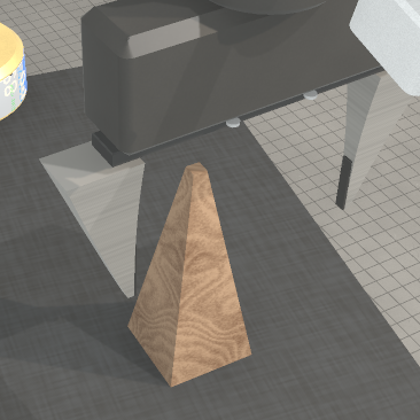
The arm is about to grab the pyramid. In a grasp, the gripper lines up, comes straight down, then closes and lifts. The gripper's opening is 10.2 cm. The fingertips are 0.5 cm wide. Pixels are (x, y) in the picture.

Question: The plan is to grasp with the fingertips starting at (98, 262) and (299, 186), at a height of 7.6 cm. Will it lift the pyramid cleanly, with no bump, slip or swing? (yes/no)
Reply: yes
